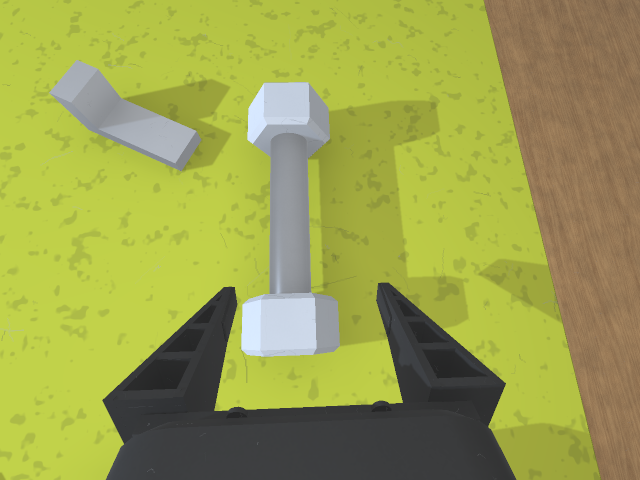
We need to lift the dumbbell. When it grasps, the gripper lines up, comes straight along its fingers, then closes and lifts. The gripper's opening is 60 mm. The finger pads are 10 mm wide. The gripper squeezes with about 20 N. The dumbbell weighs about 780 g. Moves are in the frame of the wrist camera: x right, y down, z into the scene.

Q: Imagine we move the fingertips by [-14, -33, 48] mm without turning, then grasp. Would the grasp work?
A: No
